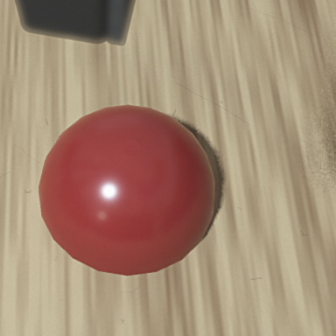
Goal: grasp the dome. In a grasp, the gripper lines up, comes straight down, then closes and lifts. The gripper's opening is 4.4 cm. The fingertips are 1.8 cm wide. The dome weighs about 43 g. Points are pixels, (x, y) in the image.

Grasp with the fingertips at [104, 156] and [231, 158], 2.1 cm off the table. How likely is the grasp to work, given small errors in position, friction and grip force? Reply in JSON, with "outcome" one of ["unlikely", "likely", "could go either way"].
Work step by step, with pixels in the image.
Way in: a finger hits the dome at [104, 149].
Answer: {"outcome": "unlikely"}
